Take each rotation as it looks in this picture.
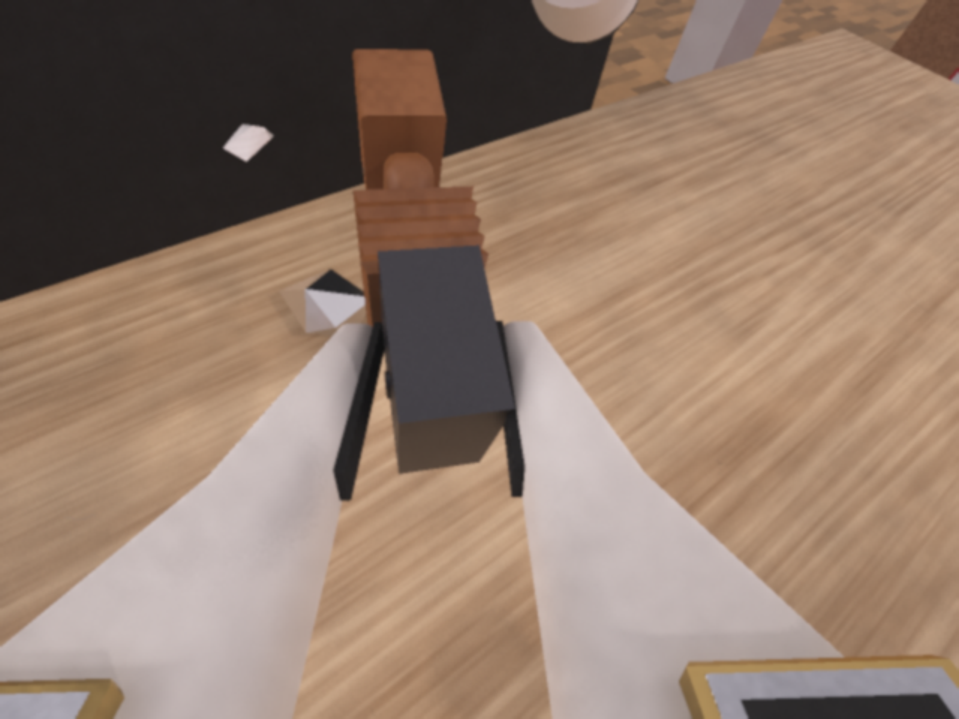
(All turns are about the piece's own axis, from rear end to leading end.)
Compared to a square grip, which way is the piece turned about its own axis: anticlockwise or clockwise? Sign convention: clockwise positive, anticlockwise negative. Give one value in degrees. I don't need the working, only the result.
7

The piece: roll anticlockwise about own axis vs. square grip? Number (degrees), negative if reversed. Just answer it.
-7
